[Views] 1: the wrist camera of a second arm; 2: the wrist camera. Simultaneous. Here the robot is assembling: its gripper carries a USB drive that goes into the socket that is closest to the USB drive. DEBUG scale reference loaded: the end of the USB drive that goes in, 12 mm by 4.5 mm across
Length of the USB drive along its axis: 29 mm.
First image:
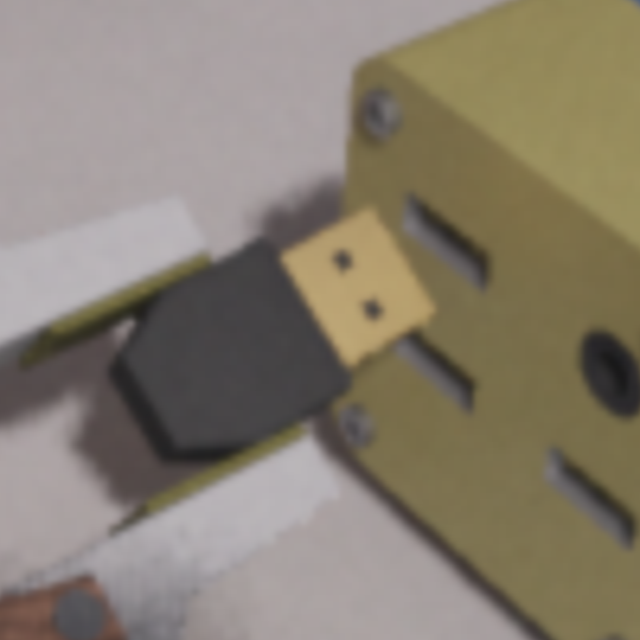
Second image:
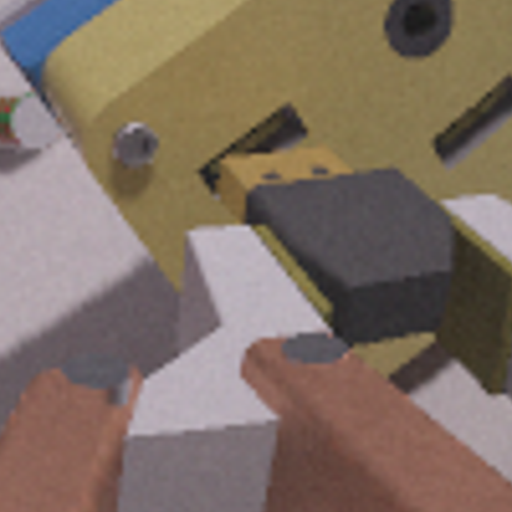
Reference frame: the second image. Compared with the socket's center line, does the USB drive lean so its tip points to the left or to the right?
left
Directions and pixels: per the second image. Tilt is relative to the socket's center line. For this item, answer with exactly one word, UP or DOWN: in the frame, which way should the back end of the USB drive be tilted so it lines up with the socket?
UP
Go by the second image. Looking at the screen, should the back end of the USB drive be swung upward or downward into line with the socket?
upward
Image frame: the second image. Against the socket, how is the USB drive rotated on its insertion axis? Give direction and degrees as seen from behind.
Clockwise 35°
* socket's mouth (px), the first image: [446, 241]
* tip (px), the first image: [397, 264]
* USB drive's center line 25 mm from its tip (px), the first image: [180, 388]
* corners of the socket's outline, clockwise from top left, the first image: [406, 188], [491, 255], [486, 295], [403, 228]
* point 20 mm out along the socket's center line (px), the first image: [279, 320]
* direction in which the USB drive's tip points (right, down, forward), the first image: [0.82, -0.43, 0.37]
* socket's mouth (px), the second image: [253, 152]
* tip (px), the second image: [271, 170]
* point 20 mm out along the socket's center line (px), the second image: [319, 218]
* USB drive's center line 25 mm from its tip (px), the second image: [376, 286]
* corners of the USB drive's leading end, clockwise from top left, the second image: [220, 156], [326, 145], [321, 183], [215, 196]
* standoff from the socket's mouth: 6.0 mm
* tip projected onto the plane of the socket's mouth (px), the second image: [253, 152]
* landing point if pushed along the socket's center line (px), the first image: [446, 241]
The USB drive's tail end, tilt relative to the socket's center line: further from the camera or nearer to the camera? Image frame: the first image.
further
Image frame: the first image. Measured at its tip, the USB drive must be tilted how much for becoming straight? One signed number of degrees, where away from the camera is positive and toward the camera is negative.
+5°
